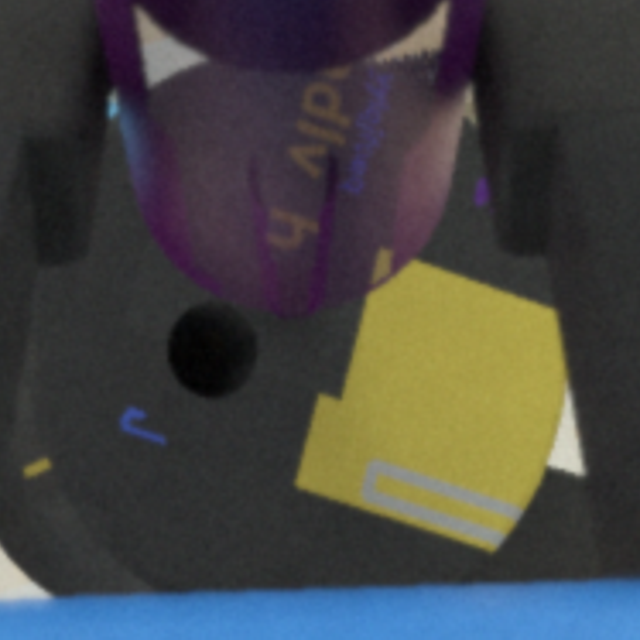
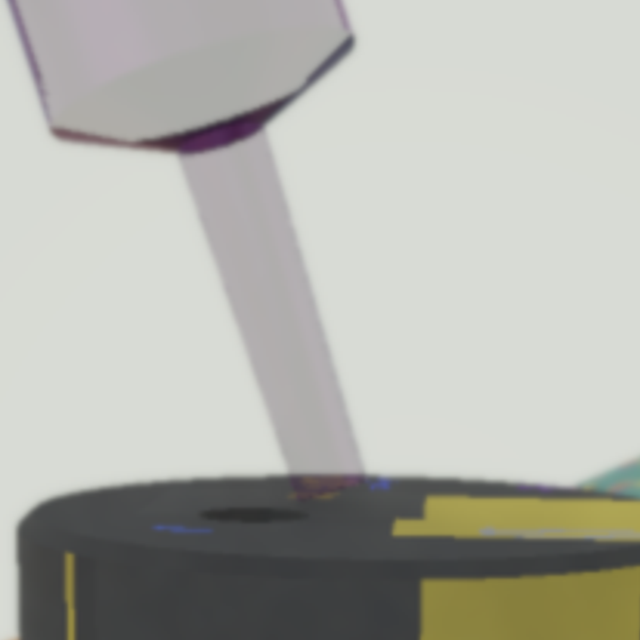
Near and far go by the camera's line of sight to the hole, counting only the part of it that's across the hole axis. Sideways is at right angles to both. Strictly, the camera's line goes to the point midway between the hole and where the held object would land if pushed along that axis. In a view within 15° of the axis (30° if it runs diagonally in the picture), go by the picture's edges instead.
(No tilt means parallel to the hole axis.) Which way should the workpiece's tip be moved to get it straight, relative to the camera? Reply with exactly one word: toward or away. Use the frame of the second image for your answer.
away
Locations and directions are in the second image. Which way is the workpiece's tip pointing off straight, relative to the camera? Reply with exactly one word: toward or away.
toward
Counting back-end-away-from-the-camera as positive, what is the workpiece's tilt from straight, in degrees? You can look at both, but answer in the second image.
6 degrees
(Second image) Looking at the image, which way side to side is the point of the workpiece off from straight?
Right
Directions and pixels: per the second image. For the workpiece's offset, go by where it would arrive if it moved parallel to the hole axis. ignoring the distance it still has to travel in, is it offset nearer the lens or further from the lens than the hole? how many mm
further from the lens, 5.0 mm
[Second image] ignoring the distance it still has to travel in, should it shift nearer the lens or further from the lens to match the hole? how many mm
nearer the lens, 5.0 mm
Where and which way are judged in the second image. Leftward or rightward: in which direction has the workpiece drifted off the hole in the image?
Rightward
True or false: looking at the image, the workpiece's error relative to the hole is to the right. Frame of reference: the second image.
True
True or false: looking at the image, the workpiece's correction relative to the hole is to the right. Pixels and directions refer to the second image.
False
